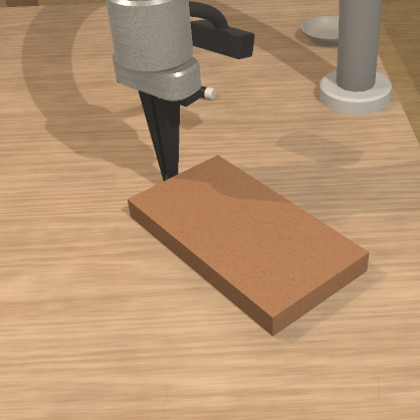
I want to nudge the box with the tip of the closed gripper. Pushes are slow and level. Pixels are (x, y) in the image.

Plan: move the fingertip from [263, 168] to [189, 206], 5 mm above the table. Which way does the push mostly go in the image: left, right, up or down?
left

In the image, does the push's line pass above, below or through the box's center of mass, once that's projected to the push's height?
Above it

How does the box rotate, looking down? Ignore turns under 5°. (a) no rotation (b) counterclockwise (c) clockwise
b
